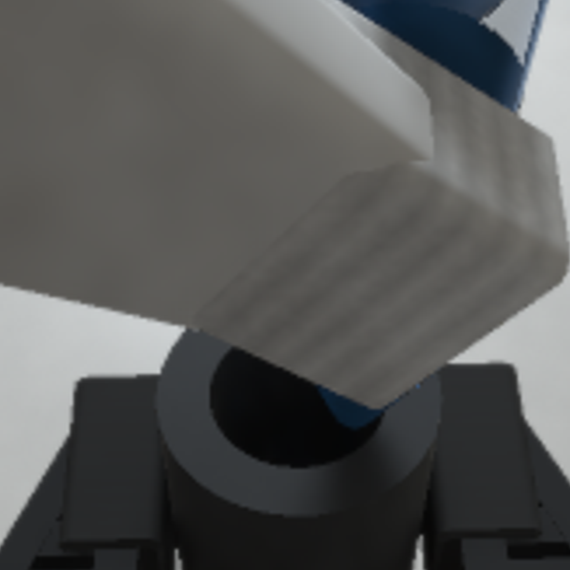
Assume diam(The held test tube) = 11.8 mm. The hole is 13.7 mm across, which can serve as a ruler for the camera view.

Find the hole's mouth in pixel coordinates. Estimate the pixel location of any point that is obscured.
(298, 393)
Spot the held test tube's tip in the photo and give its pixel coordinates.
(353, 411)
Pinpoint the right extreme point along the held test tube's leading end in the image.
(373, 413)
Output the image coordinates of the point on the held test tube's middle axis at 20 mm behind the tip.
(387, 227)
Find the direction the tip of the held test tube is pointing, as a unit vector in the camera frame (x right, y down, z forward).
[-0.02, 0.53, 0.85]
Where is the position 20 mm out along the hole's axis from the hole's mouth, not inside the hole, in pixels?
(300, 207)
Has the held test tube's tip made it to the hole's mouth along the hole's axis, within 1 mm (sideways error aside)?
Yes
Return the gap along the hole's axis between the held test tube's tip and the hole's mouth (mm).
0.2
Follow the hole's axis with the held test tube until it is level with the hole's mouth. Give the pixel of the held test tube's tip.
(353, 413)
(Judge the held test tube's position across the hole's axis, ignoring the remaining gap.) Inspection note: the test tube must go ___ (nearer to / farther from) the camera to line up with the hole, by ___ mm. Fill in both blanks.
Farther from, 1.7 mm
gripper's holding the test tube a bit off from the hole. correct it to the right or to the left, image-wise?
to the left
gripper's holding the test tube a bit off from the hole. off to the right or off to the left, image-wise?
to the right
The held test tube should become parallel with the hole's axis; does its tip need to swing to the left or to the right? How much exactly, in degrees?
3 deg right
